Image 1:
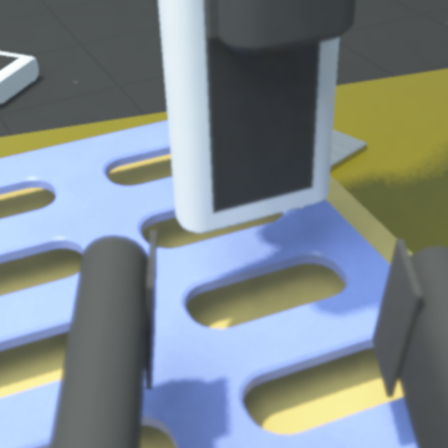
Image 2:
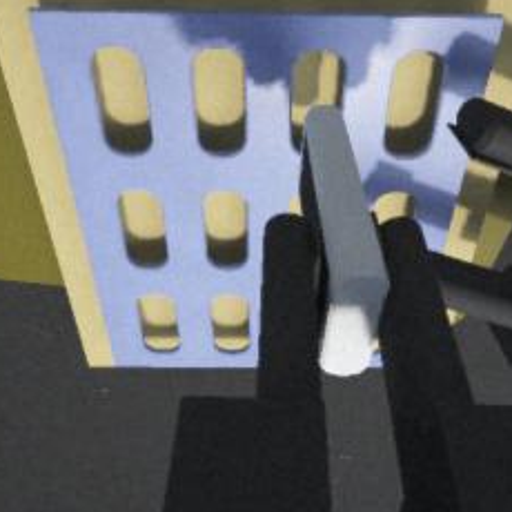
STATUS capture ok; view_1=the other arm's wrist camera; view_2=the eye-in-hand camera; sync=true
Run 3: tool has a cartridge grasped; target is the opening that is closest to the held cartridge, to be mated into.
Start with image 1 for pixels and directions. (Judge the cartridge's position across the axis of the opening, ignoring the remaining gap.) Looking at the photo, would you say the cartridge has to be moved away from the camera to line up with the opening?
Yes
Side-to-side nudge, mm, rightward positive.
3.1 mm
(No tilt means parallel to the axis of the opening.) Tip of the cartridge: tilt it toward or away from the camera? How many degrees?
Toward, 3°
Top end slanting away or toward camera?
toward
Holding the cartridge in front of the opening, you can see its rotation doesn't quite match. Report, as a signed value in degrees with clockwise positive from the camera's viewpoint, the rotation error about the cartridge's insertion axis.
+2 degrees
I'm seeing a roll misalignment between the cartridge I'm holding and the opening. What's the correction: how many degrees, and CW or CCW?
2° CCW
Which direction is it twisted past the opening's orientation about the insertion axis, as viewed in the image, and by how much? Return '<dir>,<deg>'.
clockwise,2
